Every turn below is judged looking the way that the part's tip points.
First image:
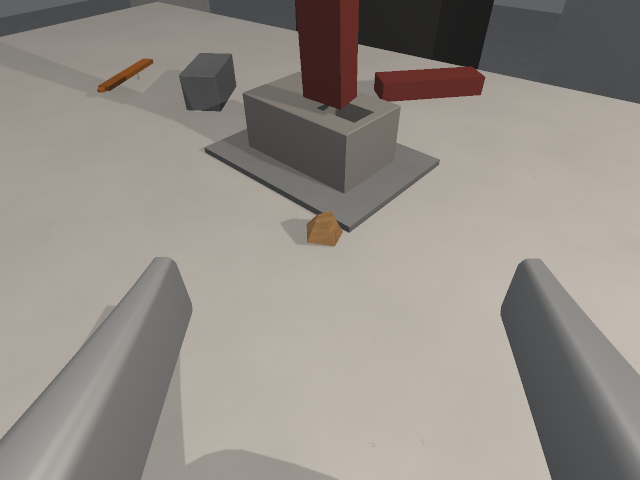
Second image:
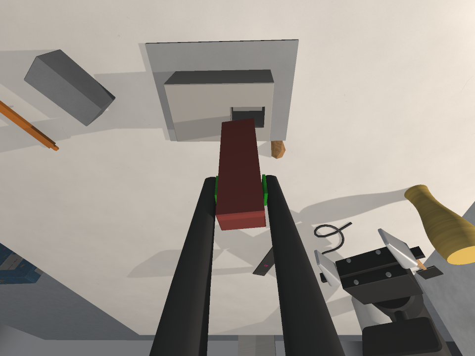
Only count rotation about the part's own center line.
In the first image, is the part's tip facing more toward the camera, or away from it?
Away
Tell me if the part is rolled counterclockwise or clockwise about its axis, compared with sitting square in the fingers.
Counterclockwise
